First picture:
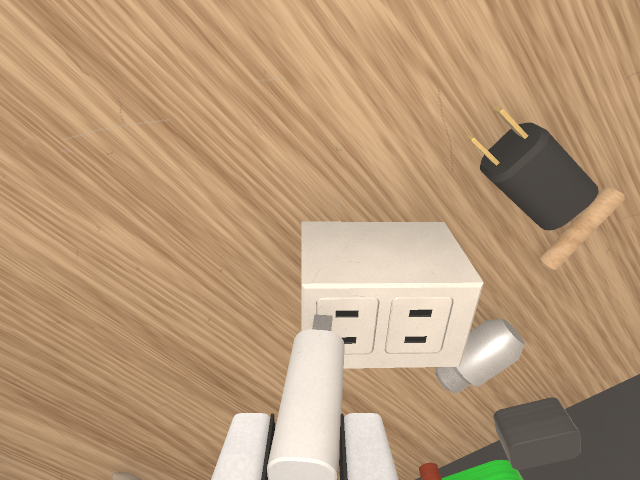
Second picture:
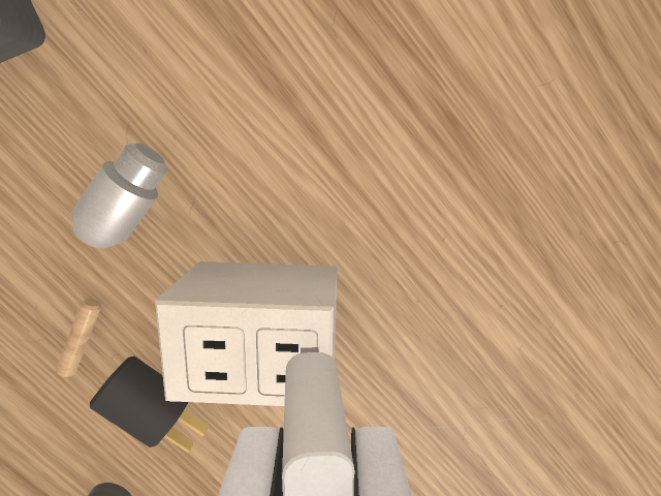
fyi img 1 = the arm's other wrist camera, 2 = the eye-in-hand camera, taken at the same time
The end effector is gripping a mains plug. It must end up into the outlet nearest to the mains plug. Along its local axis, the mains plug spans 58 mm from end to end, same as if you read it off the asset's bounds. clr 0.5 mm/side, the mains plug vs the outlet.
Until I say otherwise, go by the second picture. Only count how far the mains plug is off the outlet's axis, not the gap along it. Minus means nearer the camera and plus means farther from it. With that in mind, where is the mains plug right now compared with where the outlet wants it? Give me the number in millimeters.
-1.9 mm

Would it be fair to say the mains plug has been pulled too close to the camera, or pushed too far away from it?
pulled

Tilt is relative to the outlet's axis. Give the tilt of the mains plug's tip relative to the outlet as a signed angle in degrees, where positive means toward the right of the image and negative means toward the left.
-7.4°

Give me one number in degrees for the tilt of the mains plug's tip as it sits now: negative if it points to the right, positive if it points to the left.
+7.4°

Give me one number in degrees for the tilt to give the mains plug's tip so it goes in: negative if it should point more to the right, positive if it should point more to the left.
-7.4°

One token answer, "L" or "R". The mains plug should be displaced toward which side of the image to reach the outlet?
L

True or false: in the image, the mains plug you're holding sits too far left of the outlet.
False
